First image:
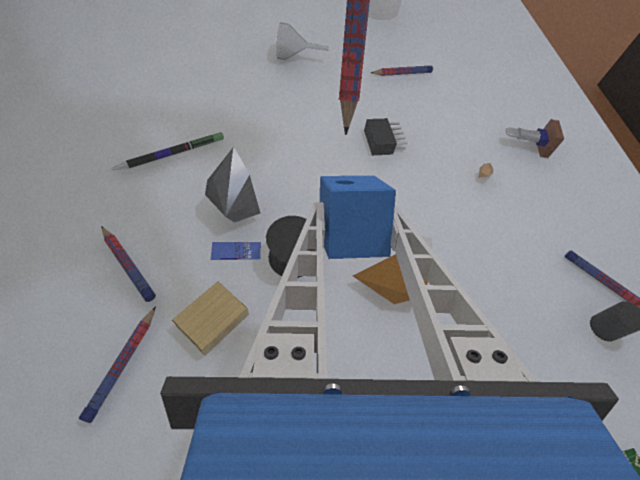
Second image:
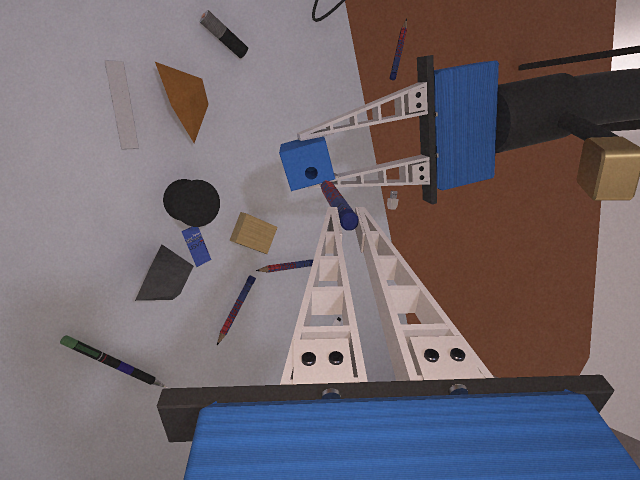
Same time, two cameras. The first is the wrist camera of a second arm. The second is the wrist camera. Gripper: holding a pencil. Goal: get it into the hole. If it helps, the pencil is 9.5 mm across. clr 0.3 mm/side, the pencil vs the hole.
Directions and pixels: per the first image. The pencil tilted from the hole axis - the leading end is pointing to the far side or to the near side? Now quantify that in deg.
Far side, 5°
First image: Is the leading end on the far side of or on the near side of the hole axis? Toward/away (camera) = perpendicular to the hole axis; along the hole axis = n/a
Near side
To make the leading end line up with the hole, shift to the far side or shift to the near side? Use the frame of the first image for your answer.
Far side
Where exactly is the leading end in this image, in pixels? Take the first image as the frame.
x=345, y=134
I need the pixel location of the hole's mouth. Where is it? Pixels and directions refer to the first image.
x=344, y=182
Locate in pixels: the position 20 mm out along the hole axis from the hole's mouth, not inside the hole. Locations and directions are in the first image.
x=346, y=141
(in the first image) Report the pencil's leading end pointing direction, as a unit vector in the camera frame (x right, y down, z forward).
[-0.07, 0.90, 0.42]
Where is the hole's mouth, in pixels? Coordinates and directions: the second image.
x=311, y=173
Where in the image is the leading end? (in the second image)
x=323, y=181
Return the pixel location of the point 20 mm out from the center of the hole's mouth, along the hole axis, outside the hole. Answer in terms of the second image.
x=312, y=180
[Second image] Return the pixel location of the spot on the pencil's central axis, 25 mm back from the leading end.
x=329, y=190
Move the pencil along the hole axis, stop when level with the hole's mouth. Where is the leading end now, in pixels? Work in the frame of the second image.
x=321, y=172
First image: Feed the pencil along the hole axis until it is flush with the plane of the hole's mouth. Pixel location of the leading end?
x=343, y=185
